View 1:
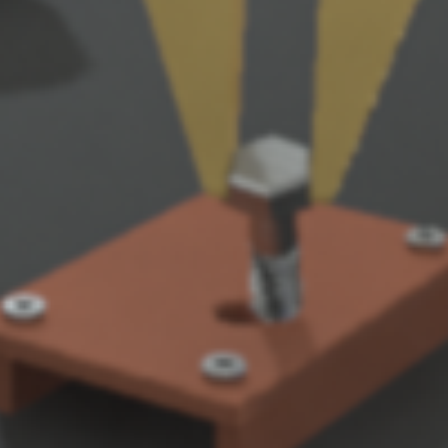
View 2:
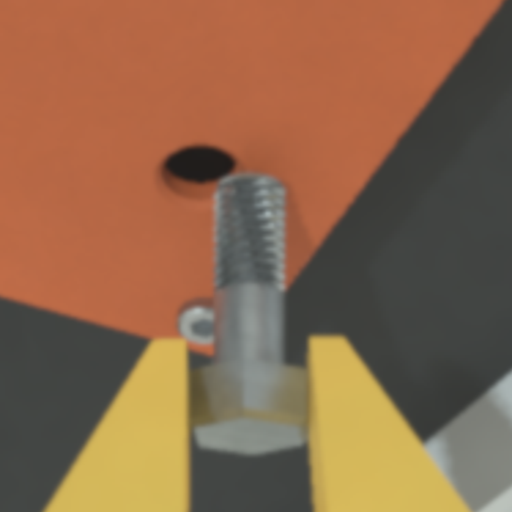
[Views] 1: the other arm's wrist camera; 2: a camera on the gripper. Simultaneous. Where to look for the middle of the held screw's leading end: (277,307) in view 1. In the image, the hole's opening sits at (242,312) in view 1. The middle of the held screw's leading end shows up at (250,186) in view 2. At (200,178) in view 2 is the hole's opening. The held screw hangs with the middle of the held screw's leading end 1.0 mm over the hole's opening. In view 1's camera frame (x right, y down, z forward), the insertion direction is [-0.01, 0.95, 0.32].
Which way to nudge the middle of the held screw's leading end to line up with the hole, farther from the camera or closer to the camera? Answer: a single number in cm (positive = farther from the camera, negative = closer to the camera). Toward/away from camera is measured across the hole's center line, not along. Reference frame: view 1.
0.05
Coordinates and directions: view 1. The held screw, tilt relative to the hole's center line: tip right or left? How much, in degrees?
3 degrees right
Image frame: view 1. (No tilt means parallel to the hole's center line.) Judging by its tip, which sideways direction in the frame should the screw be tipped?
Left
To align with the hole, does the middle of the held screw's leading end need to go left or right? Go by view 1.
left
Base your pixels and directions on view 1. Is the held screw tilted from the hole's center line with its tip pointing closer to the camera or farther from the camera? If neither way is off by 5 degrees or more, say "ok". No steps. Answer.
farther
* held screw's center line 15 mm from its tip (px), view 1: (272,208)
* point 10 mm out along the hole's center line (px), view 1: (244,233)
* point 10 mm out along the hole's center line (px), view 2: (201,267)
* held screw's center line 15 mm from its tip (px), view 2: (249,355)
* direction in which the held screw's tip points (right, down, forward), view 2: [0.00, -0.93, 0.38]
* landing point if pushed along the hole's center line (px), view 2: (249,178)
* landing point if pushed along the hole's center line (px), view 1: (277,314)
